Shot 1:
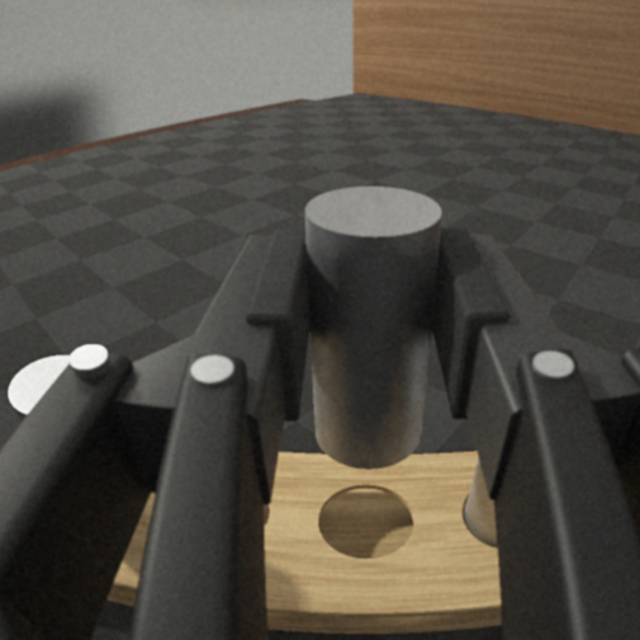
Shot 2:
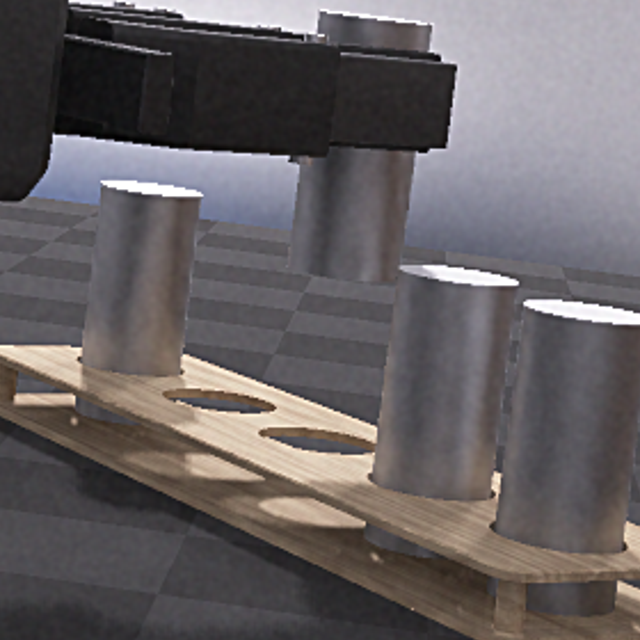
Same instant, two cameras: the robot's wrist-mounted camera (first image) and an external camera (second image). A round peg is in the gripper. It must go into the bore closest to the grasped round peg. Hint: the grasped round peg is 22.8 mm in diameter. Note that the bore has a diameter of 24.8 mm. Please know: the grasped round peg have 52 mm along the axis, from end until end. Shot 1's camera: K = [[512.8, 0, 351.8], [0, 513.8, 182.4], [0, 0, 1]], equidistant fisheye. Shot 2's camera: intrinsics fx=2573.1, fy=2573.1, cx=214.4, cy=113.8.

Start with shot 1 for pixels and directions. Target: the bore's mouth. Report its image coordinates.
(366, 520)

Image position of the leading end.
(368, 430)

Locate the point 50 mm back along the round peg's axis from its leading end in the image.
(373, 218)

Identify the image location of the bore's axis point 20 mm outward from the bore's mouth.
(367, 474)

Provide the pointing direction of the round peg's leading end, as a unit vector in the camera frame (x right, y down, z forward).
[0.00, 0.95, 0.32]

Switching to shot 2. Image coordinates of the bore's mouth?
(318, 440)

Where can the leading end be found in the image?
(343, 272)

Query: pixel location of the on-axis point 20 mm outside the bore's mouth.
(331, 343)

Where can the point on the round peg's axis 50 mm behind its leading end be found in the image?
(374, 26)

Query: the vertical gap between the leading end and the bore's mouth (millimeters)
34 mm

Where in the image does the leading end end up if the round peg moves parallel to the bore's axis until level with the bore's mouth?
(322, 440)

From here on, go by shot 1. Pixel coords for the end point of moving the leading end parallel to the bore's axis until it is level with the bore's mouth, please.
(365, 517)

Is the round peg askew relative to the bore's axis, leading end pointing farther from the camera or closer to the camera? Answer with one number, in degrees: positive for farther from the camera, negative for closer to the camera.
0
